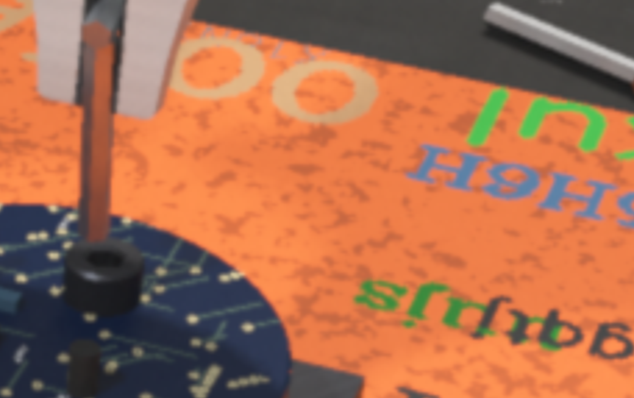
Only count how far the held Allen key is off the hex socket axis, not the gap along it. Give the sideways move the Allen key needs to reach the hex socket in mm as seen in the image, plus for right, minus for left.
+1.7 mm
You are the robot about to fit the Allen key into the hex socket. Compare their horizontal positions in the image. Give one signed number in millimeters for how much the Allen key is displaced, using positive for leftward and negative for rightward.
+1.7 mm
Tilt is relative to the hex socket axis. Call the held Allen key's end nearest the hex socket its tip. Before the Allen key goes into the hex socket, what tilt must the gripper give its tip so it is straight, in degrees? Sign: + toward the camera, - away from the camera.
+5.1°
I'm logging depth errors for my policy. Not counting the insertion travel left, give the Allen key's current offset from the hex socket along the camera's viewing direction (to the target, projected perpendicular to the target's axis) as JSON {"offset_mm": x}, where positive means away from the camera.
{"offset_mm": -4.9}
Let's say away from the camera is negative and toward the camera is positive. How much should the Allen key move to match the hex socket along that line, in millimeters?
-4.9 mm
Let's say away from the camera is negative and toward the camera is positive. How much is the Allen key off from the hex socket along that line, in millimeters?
+4.9 mm
